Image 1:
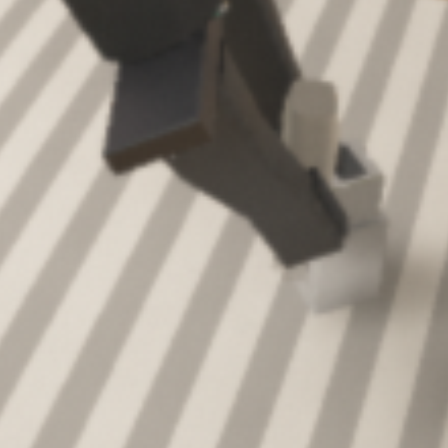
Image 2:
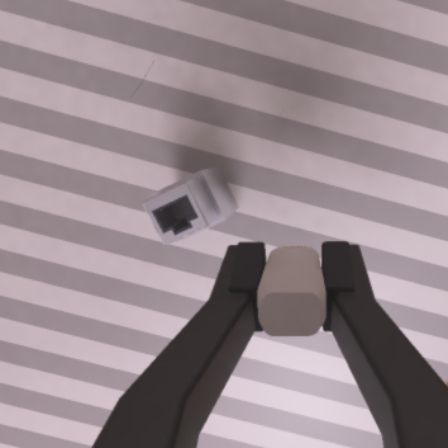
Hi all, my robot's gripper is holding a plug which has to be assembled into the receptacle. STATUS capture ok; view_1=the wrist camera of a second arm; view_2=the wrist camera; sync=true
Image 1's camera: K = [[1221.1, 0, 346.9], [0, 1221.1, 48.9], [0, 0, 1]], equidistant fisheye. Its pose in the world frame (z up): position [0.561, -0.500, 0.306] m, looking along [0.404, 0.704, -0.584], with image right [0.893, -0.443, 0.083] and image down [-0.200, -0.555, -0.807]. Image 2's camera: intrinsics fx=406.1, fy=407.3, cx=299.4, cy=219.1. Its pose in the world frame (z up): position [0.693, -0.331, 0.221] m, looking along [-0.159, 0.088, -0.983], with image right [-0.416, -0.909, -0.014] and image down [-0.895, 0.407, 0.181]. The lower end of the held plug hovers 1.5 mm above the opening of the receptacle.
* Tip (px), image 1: (293, 264)
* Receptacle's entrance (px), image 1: (343, 162)
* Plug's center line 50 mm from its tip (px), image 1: (313, 111)
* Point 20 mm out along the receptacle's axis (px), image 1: (349, 106)
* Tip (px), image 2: (294, 255)
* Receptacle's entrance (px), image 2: (174, 214)
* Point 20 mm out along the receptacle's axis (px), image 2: (153, 225)
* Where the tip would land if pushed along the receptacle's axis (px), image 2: (294, 254)
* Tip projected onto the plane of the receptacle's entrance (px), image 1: (292, 268)
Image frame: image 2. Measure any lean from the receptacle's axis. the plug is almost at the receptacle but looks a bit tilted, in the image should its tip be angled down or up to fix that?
its tip should be angled up.
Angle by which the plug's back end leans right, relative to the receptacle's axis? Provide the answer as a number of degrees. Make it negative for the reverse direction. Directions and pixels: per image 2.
1
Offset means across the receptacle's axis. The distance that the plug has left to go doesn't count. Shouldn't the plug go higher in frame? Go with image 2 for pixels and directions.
Yes
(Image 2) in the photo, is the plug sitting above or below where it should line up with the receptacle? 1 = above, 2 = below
2
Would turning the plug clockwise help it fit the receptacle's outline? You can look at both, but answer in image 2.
No.
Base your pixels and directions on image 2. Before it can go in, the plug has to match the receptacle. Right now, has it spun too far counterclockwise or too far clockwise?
clockwise
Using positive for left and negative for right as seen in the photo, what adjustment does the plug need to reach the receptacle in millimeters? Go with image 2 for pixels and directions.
+41.2 mm
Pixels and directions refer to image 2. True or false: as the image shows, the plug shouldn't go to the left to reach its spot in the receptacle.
False
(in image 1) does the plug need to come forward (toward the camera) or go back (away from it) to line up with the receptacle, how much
back, 42.2 mm
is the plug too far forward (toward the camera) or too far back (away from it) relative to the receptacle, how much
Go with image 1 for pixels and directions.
too far forward, 42.2 mm
